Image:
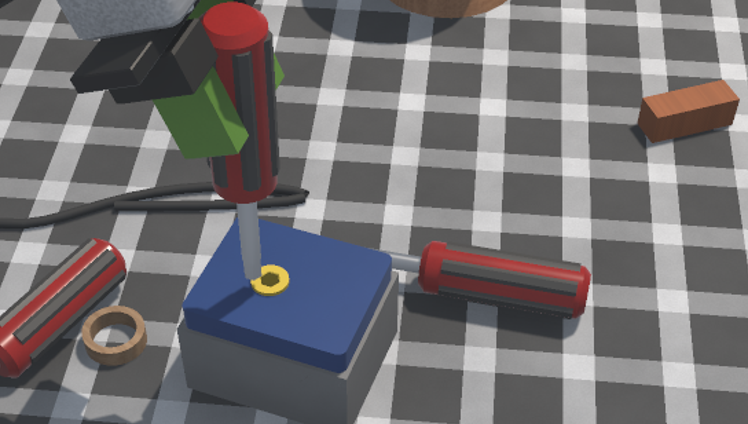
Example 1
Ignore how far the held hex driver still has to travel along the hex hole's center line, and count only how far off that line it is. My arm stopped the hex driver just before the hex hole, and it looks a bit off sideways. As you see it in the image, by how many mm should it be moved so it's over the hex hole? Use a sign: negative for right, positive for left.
-6.5 mm
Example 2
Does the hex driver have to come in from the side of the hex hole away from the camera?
No
